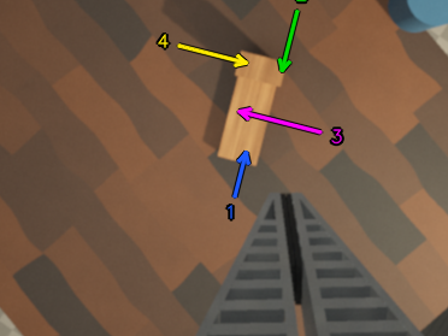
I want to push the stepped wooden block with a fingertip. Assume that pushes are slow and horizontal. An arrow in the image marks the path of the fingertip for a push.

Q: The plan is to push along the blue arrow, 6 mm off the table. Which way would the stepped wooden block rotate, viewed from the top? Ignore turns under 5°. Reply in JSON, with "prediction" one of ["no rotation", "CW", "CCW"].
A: {"prediction": "no rotation"}
